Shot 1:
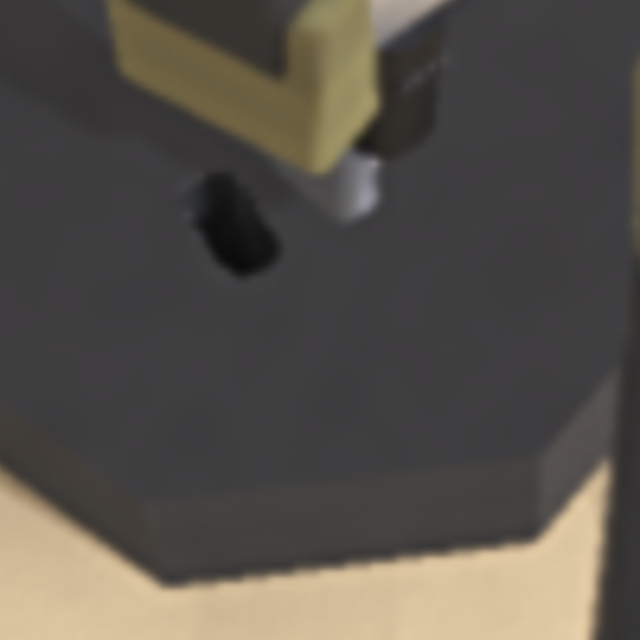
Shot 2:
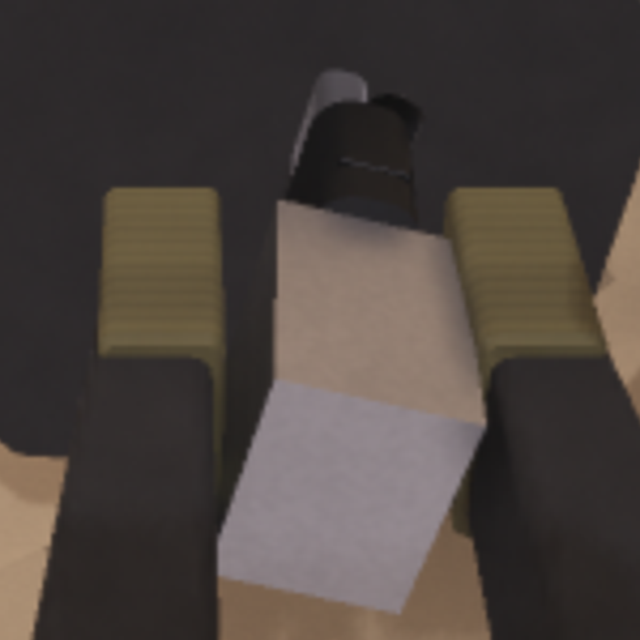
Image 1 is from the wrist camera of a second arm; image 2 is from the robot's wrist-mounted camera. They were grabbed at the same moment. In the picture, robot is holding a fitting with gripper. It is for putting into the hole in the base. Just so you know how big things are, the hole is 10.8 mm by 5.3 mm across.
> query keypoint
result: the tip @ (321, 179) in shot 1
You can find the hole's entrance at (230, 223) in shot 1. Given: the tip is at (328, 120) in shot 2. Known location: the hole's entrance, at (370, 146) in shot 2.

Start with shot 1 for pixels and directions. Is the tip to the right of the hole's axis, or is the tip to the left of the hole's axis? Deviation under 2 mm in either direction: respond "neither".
Right
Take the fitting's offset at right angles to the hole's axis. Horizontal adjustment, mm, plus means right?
-7.8 mm
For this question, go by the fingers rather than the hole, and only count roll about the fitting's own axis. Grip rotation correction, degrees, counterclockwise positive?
+13°
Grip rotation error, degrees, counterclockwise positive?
-13°
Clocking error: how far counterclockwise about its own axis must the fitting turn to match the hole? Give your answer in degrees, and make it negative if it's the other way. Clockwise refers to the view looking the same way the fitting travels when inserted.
-15
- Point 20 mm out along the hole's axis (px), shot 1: (206, 74)
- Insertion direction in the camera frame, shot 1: [-0.04, 0.55, 0.83]
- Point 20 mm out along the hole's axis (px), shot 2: (391, 292)
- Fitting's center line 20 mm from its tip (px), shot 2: (333, 258)
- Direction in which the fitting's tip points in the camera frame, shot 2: [0.06, -0.60, 0.80]
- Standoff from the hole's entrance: 5.8 mm
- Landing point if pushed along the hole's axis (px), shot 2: (324, 81)
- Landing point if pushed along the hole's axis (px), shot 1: (325, 220)
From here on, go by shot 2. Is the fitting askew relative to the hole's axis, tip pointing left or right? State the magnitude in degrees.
2 degrees right
